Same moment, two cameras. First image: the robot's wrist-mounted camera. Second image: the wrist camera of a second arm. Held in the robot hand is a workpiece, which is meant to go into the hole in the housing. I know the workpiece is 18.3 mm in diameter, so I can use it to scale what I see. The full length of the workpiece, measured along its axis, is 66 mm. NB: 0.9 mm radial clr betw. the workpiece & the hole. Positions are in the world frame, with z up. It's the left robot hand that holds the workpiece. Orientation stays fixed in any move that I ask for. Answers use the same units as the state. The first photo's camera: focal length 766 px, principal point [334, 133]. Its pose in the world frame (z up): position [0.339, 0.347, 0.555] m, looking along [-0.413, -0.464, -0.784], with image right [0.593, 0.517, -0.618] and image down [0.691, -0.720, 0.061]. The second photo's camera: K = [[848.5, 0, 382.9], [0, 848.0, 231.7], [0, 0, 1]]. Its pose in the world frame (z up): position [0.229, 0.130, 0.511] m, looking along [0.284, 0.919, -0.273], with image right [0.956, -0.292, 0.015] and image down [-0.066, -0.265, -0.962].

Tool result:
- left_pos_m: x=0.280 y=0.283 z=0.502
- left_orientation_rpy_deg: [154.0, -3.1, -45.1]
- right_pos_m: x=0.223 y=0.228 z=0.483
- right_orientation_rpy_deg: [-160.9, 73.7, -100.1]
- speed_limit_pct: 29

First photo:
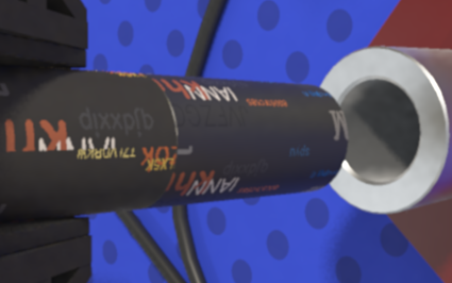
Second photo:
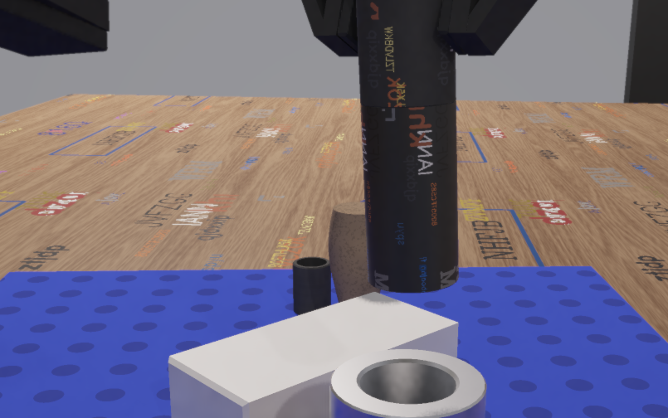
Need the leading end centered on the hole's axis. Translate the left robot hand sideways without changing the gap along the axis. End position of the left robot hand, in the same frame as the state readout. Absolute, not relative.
x=0.279 y=0.282 z=0.502
